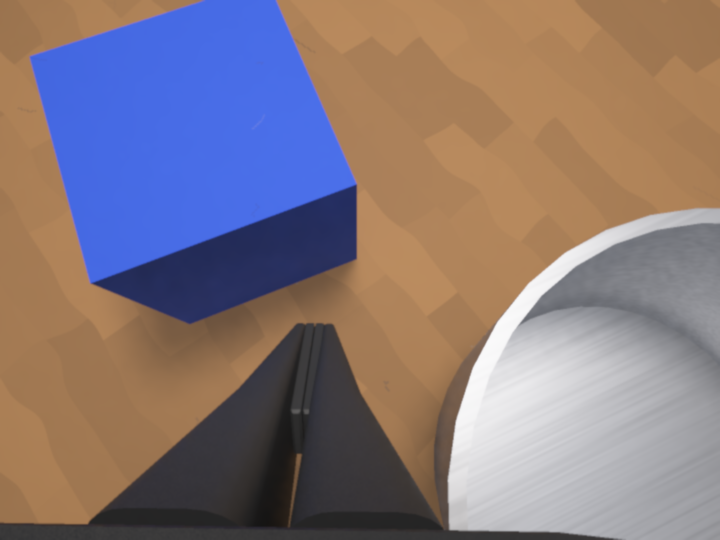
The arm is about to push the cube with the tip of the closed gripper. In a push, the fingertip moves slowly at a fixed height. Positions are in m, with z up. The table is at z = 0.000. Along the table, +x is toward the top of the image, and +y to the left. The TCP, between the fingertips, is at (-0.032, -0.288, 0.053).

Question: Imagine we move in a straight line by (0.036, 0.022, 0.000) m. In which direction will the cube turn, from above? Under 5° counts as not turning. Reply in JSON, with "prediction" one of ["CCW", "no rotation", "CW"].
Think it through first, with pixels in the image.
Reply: The push goes from (316, 342) to (234, 200).
In the image, it goes mostly up.
The center of mass is at (223, 176). Projected to the push's height, it's at (200, 139).
The push's line passes through the center of mass.
Pushing up, through the center of mass, slides it with almost no turn.
Answer: {"prediction": "no rotation"}

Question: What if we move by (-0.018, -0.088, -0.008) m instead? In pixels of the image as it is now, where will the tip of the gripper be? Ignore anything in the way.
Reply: (680, 421)

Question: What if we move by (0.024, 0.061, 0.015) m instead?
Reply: (26, 223)
